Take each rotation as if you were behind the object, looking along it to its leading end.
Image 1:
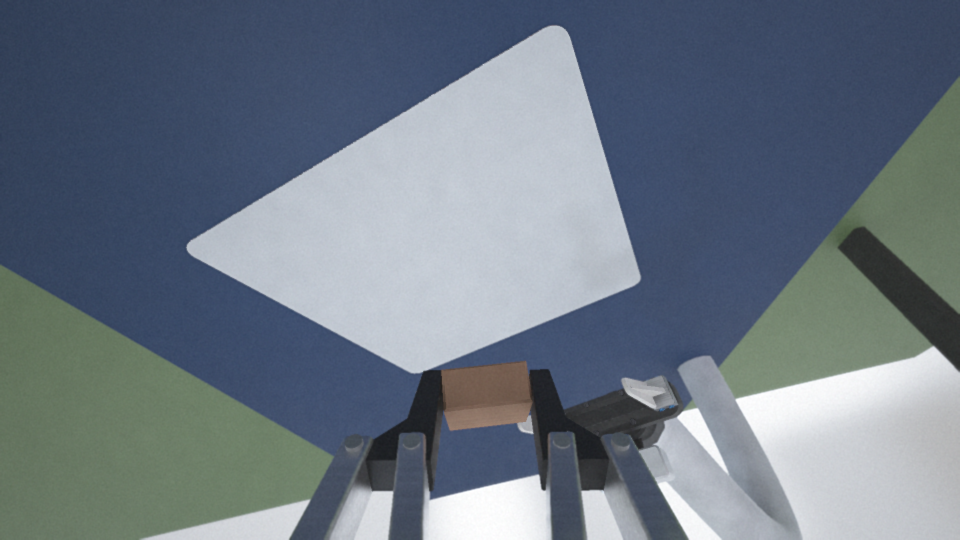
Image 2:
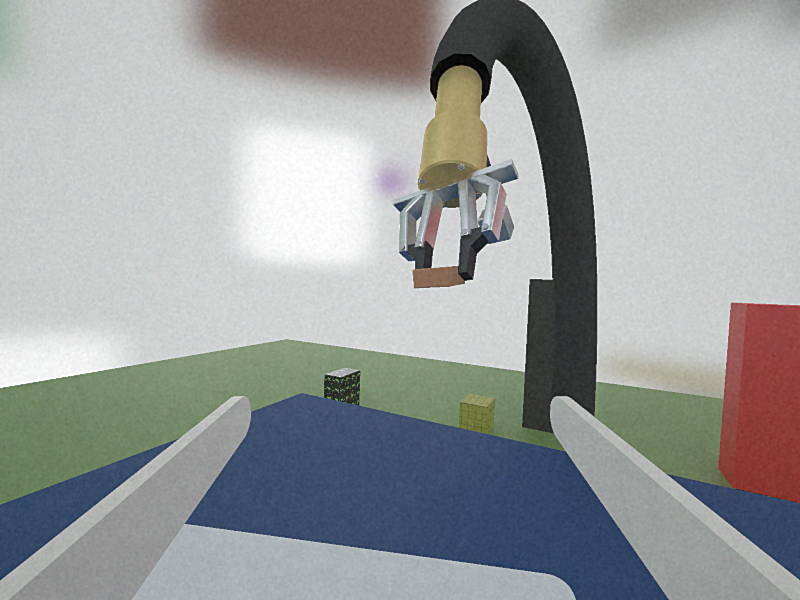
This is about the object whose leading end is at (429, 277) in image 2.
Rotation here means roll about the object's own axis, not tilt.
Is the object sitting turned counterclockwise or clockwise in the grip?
counterclockwise
